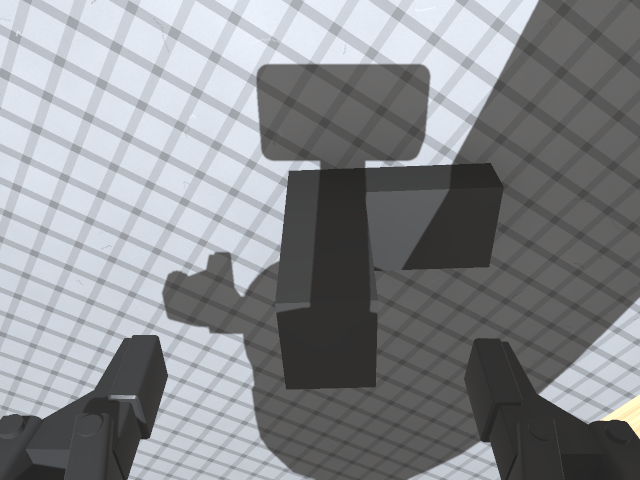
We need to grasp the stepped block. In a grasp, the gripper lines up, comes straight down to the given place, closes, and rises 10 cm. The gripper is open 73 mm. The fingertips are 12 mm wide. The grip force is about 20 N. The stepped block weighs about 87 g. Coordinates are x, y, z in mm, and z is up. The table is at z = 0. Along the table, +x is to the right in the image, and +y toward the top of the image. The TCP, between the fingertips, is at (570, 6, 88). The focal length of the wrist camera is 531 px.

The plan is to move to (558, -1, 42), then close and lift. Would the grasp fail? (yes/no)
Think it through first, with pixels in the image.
Open fingertips: (167, 259) and (396, 261)
Their height above the table: 42 mm
Way in: clear.
The fingers overlap it by 30 mm from their tips.
Width at the pads: 27 mm
Once gripped, the pads press on it head-on.
Weight: about 87 g
Center of mass: (359, 251), 13 mm horizontally from the middle of where it's gripped
The pads can hold that.
Answer: no

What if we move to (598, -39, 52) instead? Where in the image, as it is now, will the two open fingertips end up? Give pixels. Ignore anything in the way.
(292, 366) and (504, 368)

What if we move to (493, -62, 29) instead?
(39, 359) and (219, 360)

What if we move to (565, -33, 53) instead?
(194, 355) and (410, 358)
